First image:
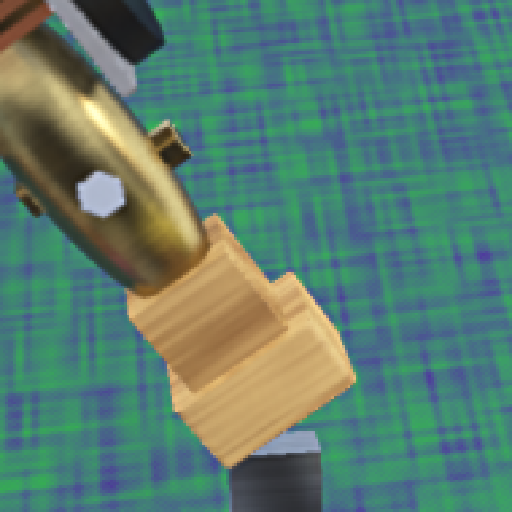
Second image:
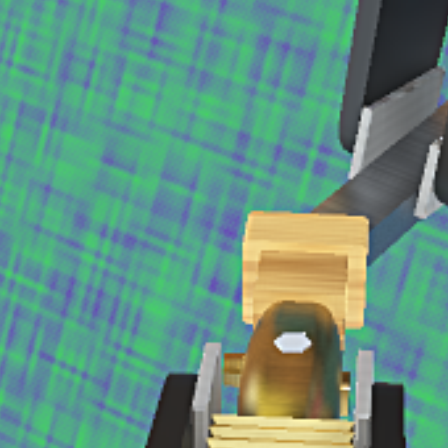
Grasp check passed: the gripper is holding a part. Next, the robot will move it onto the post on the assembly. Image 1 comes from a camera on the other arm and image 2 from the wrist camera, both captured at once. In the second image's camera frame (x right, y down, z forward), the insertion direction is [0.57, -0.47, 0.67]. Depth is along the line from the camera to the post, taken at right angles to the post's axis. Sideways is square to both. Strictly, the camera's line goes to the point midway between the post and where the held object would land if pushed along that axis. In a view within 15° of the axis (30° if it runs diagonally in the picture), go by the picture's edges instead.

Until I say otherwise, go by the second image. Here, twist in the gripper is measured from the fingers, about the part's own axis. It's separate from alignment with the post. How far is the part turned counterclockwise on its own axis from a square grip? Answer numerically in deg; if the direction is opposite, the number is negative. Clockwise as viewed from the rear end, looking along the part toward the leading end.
0

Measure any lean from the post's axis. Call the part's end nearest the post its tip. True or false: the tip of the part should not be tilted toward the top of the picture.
True

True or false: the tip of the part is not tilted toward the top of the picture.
False

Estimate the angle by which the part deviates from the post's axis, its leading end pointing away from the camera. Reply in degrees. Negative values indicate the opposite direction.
29

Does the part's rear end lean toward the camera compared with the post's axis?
yes

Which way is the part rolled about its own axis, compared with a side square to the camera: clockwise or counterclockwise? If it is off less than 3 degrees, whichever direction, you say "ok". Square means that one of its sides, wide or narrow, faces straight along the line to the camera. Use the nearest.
counterclockwise
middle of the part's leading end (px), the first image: (283, 398)
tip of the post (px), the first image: (272, 443)
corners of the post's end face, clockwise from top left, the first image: (226, 436), (314, 430), (320, 450), (229, 457)
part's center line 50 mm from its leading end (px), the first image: (6, 62)
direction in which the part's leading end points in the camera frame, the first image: [0.54, 0.69, 0.48]
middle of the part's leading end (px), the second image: (307, 253)
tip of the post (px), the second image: (337, 240)
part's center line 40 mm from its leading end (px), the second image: (289, 402)
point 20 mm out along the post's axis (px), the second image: (258, 308)
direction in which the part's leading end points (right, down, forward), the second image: [0.02, -0.45, 0.90]
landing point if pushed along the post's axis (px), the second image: (330, 234)
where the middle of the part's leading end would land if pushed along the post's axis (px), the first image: (284, 445)

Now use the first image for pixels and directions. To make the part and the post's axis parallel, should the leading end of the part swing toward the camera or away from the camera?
toward
